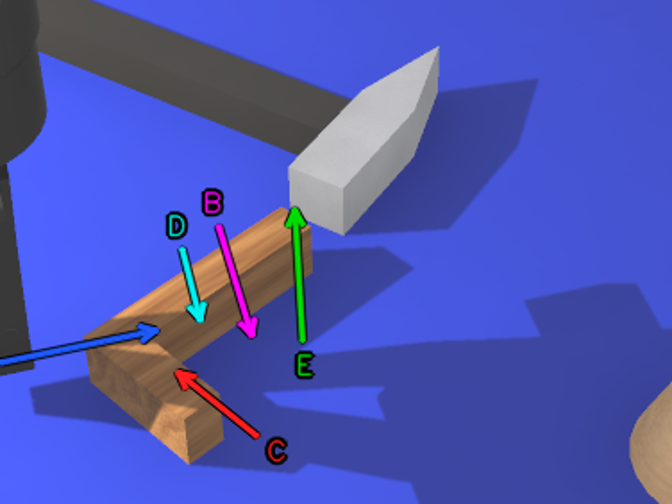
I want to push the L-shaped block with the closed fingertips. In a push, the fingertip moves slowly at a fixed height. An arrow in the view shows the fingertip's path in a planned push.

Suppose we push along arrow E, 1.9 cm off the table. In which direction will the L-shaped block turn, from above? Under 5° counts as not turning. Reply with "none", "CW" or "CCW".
CCW
